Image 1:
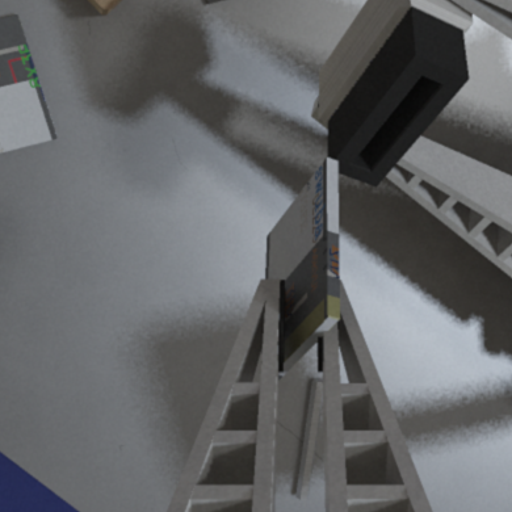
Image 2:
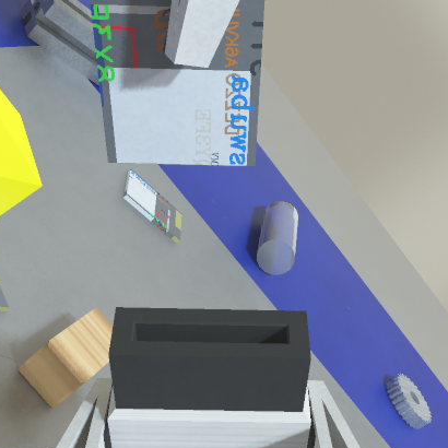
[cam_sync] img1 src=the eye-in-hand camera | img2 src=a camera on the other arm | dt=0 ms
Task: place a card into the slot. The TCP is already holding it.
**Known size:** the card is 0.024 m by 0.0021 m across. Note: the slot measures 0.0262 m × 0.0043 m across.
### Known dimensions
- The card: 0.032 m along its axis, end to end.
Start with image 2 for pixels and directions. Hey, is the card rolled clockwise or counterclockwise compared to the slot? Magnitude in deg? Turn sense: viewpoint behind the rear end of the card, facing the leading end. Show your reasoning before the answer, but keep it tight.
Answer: Across its leading end, its midline runs from (108, 159) to (255, 163)
Matched to the slot, that would run from (108, 160) to (254, 163)
So it's rolled about 0°
Final answer: 0°

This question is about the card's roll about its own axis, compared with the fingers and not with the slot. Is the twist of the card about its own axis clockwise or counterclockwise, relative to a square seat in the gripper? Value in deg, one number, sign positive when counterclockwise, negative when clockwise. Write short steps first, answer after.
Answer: Across its leading end, its midline runs from (108, 159) to (255, 163)
Square in the fingers, that would run from (112, 178) to (247, 146)
So it's rolled about 26° clockwise
Final answer: -26

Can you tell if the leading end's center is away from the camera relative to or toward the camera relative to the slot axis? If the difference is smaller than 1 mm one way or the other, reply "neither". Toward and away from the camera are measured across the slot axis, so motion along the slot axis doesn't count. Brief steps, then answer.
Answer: Image 2: leading end at (182, 161), slot at (210, 332)
Image 1: leading end at (300, 199), slot at (394, 126)
Let g be the gap along the axis, d the offset away from image 2's camera, and s the offset to the right in image 2
s ≈ -4.5 mm
In image 2 it looks 27.8 mm out along the axis: 0.72 g + 0.69 d + 0.02 s = 27.8
In image 1 it looks 11.5 mm out along the axis: 0.7 g - 0.37 d - 0.61 s = 11.5
Solving: g = 21.8 mm, d = 17.6 mm
Final answer: away
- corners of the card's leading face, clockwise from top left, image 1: (326, 156), (337, 160), (277, 238), (266, 235)
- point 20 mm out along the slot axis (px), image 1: (398, 205)
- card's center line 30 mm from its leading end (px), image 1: (298, 343)
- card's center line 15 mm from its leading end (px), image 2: (179, 71)
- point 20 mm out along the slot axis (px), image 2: (211, 235)
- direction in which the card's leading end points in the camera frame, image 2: [-0.02, 0.65, 0.76]
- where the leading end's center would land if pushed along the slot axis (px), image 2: (184, 267)
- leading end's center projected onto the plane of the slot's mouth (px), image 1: (302, 113)

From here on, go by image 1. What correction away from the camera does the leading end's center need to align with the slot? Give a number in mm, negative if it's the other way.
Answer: 4.1

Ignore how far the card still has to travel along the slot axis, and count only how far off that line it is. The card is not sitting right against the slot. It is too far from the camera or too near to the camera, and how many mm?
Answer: Too near to the camera, by 4.1 mm.

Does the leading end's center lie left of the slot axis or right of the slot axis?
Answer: left

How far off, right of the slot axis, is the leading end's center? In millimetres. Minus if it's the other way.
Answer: -17.7
